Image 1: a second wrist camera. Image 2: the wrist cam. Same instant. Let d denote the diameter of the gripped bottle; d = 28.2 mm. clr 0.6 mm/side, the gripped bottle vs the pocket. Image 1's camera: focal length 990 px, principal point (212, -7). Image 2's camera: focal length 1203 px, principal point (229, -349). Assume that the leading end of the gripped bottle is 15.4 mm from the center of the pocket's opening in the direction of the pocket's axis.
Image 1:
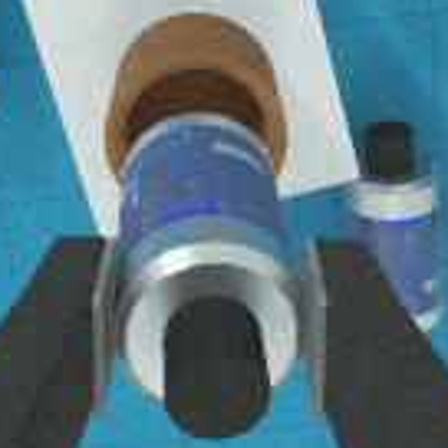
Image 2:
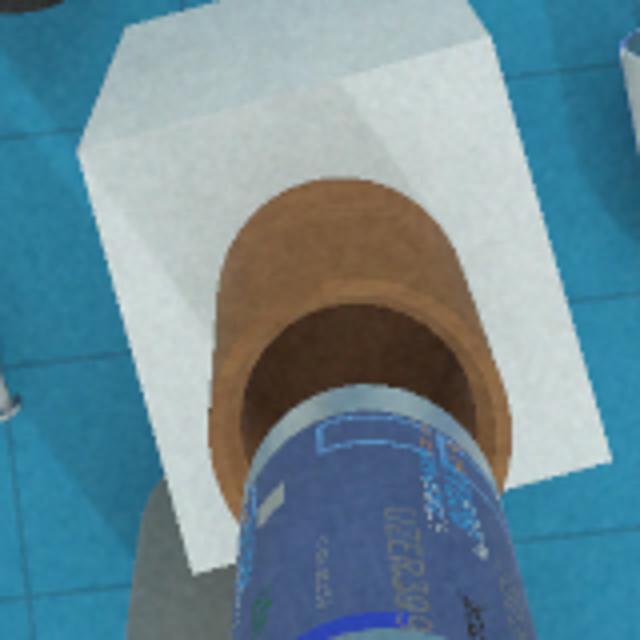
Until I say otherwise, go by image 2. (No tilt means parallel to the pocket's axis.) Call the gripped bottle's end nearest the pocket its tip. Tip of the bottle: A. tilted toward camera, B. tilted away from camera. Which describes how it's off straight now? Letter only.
B
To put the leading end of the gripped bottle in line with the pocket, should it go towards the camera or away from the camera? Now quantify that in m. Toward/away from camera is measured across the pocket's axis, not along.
Away, 0.0011 m
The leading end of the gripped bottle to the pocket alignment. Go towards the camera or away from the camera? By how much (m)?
Away, 0.0011 m
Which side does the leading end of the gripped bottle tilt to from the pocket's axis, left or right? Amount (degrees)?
Right, 2°
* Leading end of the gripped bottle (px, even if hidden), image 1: (197, 177)
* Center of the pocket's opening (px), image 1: (196, 140)
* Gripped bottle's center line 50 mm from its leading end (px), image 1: (212, 345)
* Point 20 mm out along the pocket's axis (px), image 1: (196, 182)
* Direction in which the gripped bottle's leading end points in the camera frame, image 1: [-0.06, -0.29, 0.96]
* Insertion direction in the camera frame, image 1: [-0.02, -0.24, 0.97]
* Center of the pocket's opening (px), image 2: (359, 433)
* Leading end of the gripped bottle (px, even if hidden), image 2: (370, 509)
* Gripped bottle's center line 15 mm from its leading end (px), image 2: (378, 605)
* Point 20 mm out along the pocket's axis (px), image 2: (375, 549)
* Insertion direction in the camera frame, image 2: [0.02, 0.03, 1.00]
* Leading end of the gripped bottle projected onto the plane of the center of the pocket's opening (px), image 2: (358, 423)
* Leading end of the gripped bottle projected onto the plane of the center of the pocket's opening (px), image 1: (196, 145)
